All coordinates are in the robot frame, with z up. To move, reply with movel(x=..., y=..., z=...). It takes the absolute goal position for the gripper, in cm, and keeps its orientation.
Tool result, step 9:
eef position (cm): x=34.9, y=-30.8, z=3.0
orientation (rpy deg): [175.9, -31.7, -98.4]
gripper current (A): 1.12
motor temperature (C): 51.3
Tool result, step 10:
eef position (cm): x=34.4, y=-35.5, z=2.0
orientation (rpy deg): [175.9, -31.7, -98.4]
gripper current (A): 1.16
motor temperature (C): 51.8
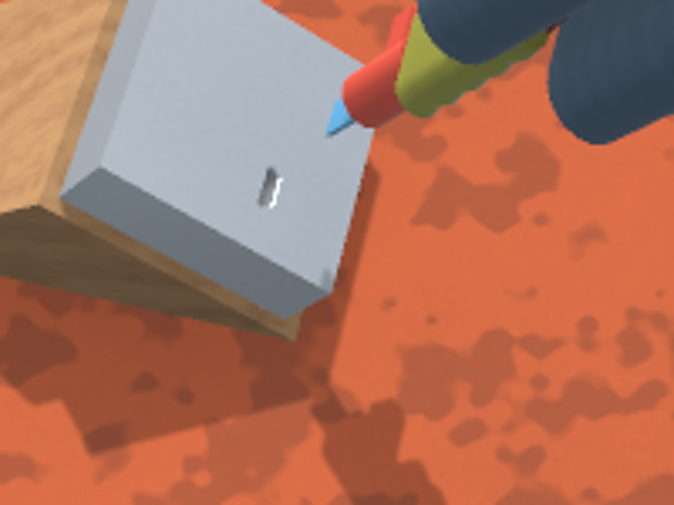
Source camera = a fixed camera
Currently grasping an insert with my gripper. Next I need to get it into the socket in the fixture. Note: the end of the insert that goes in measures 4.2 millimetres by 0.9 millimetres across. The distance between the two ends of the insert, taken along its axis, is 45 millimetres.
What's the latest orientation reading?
[175.9, -31.7, -98.4]
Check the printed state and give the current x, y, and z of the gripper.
x=34.4, y=-35.5, z=2.0
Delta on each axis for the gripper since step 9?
x=-0.5, y=-4.7, z=-1.0
